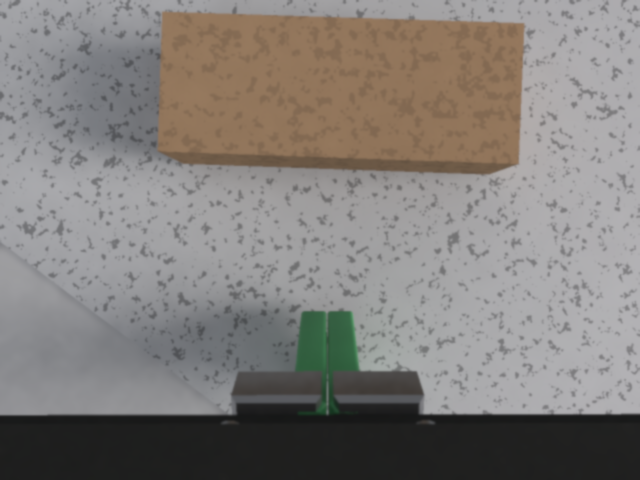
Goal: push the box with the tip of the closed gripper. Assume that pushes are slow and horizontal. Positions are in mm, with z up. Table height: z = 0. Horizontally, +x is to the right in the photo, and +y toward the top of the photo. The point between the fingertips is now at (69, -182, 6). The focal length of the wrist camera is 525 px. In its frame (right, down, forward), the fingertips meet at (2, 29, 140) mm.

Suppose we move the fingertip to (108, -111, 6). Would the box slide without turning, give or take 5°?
No.
